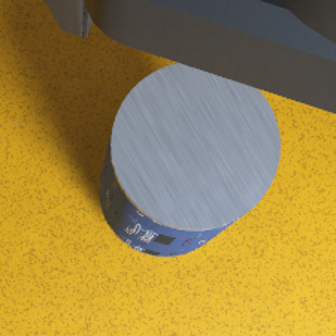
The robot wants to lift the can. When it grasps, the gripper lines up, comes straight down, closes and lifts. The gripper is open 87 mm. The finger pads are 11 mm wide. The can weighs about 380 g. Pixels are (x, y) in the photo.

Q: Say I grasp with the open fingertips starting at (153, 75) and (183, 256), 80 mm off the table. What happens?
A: It's held firmly, and lifts cleanly.
